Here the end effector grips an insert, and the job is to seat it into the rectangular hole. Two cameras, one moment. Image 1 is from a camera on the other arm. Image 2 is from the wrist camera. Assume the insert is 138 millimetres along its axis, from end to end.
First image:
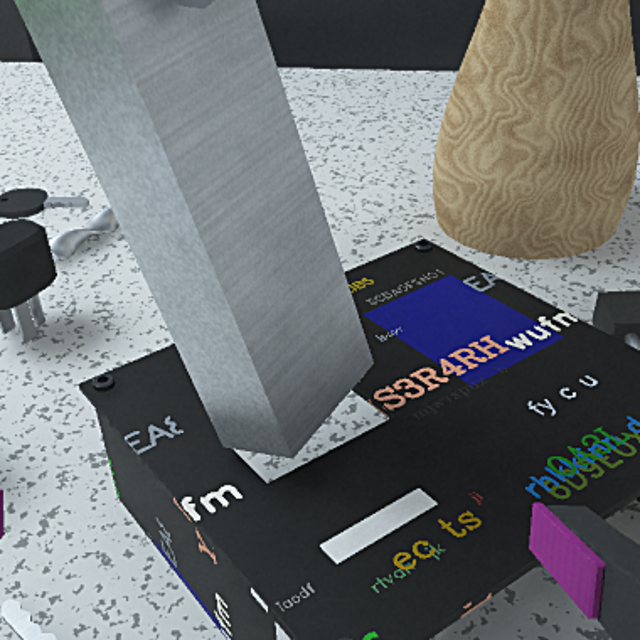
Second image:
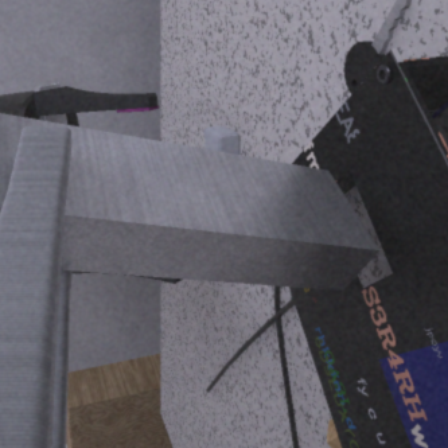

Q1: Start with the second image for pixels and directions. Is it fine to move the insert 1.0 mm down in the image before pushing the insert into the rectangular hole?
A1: No. Tilt the insert's back end 13 degrees down in the image and 12 degrees farther from the camera, pivoting on its leading end. Turn it 21 degrees clockwise, as seen from its back end. Then make that move, and slide it straight in.
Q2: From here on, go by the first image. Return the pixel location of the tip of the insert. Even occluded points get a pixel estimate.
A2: (301, 408)
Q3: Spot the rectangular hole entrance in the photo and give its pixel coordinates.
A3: (305, 424)
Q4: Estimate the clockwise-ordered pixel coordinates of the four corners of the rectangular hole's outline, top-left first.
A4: (216, 432), (338, 373), (395, 416), (267, 483)
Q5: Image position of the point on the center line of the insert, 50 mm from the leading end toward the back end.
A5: (229, 226)
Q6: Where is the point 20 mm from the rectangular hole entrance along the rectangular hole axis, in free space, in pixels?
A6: (302, 360)
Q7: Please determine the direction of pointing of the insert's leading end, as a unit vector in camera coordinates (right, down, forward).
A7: [0.34, 0.80, 0.50]
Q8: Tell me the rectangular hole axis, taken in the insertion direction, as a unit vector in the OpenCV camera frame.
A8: [0.07, 0.77, 0.63]
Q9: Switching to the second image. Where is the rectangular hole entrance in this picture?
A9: (353, 229)
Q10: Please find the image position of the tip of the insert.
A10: (338, 228)
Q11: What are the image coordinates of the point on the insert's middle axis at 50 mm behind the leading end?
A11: (216, 213)
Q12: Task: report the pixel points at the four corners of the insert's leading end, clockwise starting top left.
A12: (330, 175), (378, 250), (345, 286), (304, 210)
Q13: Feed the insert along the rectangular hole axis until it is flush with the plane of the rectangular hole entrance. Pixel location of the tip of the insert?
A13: (352, 226)
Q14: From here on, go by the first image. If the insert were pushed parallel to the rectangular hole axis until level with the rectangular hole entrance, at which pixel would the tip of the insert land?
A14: (302, 425)
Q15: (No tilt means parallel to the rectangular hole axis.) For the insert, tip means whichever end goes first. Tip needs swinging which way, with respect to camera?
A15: Away from the camera.
